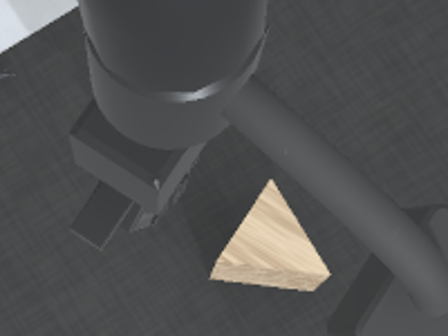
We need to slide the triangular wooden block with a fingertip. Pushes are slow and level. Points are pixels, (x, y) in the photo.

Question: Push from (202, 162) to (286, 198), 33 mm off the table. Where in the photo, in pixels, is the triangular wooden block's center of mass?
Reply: (266, 248)

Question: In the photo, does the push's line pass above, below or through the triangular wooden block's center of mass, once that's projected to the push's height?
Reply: Above it

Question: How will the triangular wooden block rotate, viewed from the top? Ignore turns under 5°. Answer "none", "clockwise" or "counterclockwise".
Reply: clockwise
